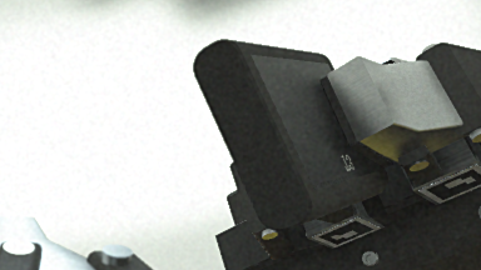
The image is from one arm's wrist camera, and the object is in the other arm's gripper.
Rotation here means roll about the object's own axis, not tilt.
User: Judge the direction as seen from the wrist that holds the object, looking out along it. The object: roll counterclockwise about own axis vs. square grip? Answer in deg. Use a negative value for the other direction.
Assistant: 5.0
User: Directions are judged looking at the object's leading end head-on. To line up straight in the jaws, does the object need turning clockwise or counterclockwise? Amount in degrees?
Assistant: counterclockwise, 5.0°
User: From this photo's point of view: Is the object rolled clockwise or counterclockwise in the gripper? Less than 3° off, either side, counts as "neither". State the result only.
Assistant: clockwise
